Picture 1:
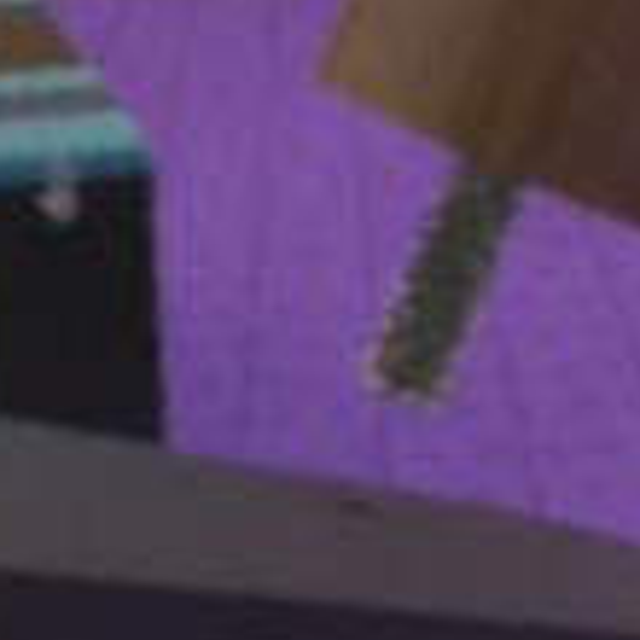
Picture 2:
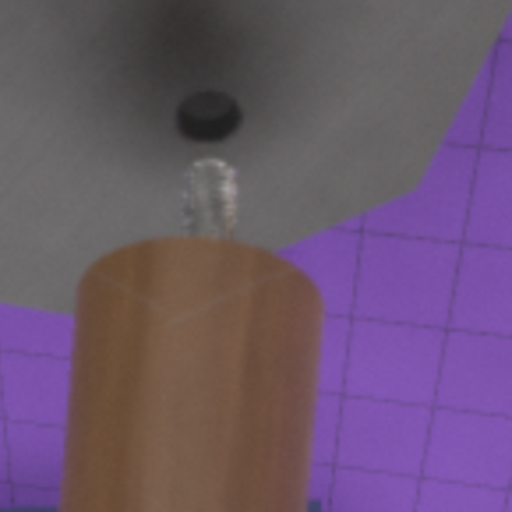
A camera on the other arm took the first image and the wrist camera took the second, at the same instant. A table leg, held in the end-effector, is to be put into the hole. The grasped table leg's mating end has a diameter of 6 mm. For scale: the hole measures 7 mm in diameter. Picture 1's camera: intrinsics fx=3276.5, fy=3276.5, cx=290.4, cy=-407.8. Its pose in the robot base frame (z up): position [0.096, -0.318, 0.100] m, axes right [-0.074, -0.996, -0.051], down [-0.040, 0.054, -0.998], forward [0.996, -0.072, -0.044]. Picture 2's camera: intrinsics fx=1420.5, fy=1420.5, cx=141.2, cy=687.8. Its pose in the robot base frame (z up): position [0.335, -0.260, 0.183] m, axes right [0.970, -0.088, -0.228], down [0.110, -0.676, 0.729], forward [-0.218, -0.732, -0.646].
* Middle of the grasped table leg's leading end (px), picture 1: [397, 392]
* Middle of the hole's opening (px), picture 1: [358, 507]
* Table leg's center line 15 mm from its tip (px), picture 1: [489, 174]
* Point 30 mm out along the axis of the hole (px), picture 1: [425, 37]
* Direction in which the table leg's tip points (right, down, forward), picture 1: [-0.40, 0.91, -0.07]
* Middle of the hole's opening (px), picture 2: [208, 119]
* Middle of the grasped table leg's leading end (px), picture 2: [211, 175]
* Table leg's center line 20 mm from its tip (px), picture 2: [197, 338]
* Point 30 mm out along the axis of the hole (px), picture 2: [222, 315]
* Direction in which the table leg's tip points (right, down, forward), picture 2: [0.09, -0.96, 0.26]
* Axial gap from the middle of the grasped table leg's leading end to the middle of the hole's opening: 7 mm
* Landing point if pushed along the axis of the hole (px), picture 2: [208, 130]
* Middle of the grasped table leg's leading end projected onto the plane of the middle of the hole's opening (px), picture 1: [380, 510]
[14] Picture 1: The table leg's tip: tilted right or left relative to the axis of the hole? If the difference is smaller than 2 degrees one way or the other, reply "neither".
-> Left
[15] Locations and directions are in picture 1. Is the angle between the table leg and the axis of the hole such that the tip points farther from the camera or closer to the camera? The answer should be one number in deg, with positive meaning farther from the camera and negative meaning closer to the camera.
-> 6
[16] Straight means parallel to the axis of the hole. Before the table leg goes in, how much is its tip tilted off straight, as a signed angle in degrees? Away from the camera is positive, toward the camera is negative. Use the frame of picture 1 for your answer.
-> +6°
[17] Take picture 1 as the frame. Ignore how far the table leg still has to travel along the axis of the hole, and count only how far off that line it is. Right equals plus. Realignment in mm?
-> -1 mm
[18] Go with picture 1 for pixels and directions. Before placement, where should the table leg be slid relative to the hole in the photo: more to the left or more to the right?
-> It should be slid more to the left.
